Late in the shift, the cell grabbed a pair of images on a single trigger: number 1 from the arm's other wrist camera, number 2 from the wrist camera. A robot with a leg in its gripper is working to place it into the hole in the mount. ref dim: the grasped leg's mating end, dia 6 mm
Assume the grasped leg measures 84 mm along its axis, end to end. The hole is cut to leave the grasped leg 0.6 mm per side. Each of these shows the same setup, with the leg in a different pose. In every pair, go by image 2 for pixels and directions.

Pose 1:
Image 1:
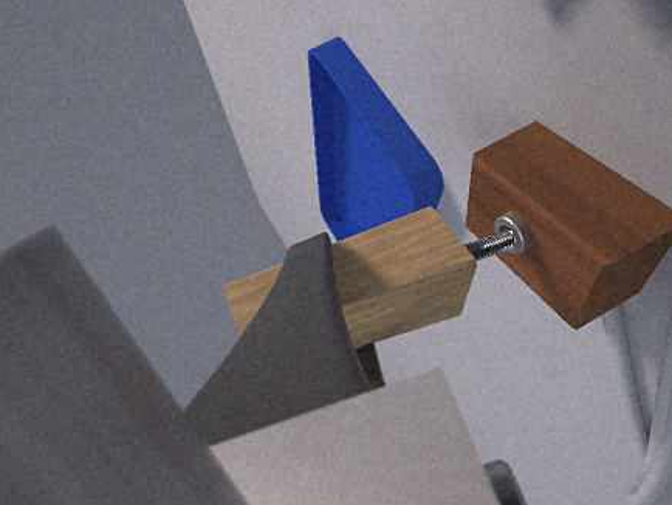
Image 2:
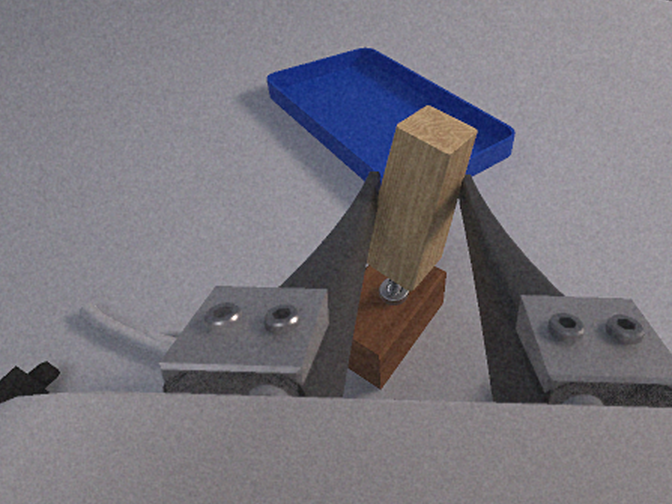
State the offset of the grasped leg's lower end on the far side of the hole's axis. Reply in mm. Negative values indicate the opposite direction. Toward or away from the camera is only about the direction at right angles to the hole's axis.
-2
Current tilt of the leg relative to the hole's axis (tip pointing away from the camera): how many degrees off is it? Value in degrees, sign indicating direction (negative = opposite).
1
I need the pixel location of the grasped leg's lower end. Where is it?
[393, 290]

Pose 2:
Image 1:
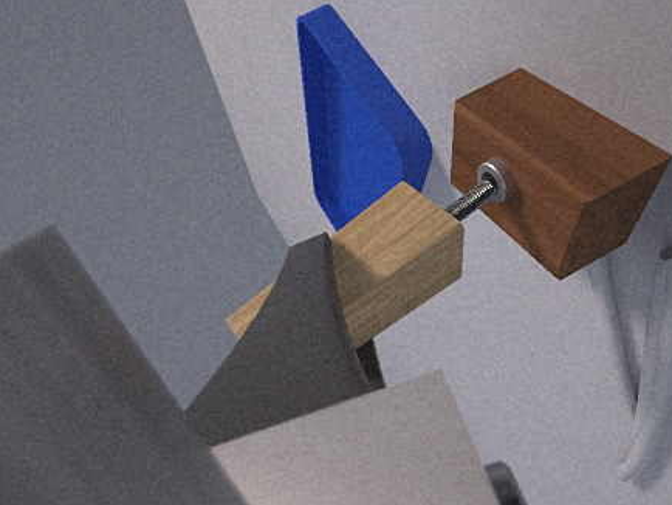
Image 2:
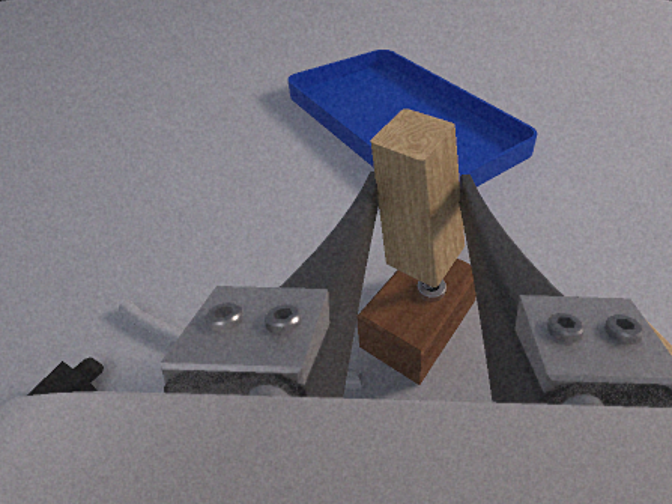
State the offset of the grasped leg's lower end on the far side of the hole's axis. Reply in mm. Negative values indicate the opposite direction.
0
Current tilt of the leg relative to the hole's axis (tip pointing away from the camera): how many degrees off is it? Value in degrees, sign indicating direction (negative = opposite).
6
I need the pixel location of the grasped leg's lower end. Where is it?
[428, 283]

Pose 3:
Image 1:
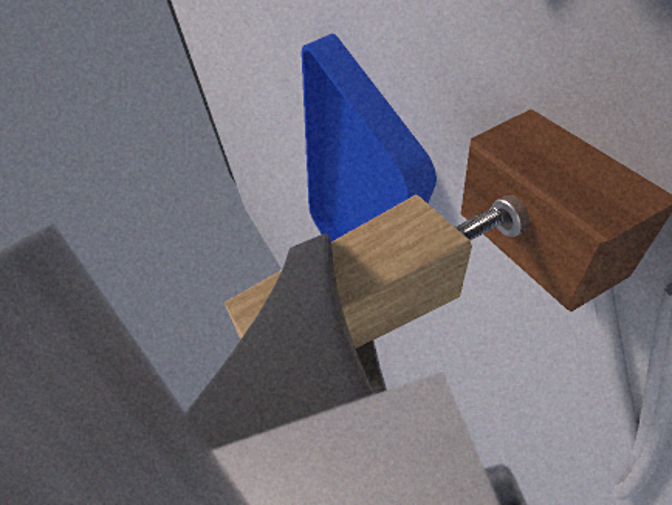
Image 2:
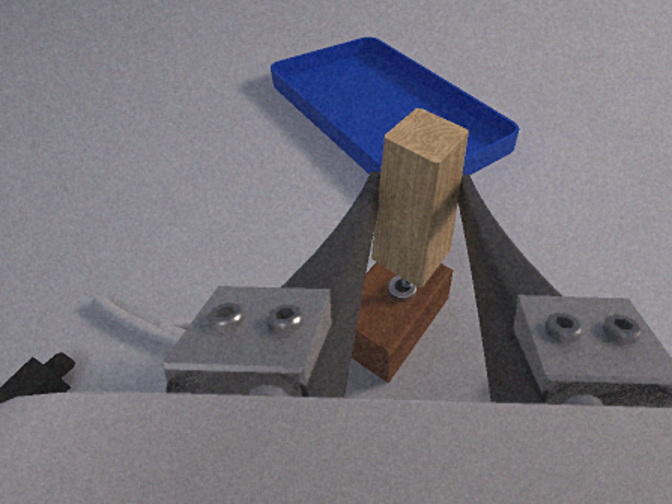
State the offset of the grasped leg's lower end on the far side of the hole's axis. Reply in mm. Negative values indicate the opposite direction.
0
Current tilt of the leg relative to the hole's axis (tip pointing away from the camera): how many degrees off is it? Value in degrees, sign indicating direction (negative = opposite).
4
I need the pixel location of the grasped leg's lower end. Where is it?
[408, 282]
